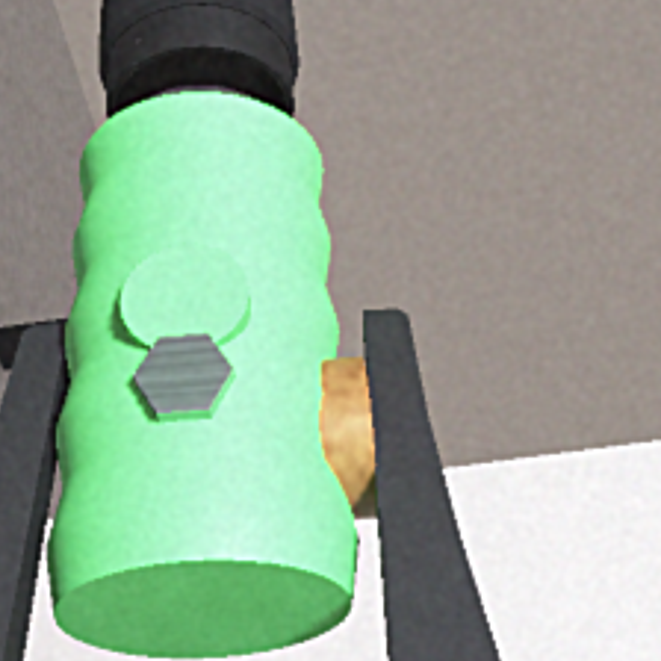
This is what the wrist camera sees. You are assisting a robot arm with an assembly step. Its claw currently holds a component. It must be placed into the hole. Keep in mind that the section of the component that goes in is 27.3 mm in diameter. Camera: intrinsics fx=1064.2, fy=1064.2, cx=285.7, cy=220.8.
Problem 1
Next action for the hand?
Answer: It's lined up and straight, so slide it straight in.
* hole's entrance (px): [201, 112]
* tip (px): [201, 142]
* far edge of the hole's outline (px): [203, 166]
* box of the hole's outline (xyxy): [114, 51, 286, 166]
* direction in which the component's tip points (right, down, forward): [-0.05, -0.79, 0.62]
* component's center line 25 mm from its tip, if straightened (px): [206, 270]
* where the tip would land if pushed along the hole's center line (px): [200, 113]
